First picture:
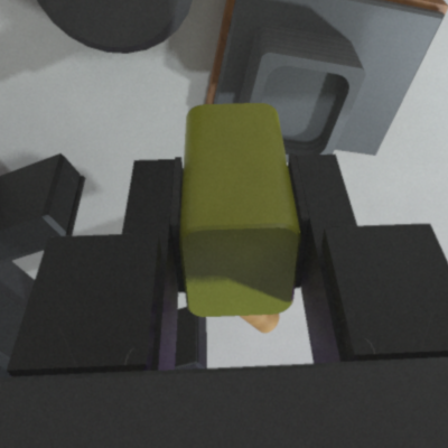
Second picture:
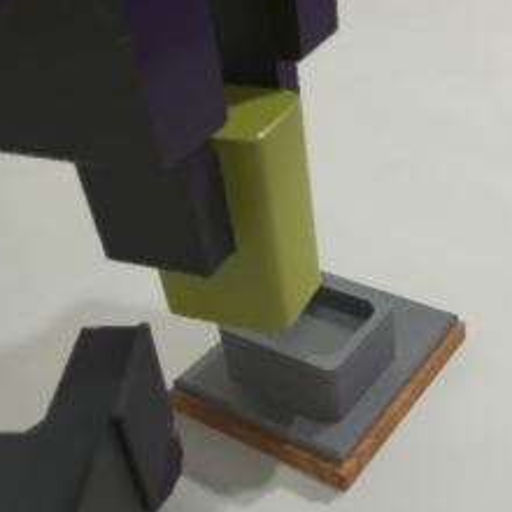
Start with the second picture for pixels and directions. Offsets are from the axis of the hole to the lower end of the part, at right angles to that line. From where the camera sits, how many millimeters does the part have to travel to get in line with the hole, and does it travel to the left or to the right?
13 mm, to the right
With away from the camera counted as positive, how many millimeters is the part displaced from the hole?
-16 mm
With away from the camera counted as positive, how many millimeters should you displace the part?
16 mm
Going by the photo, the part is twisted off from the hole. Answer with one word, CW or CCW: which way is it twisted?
CCW
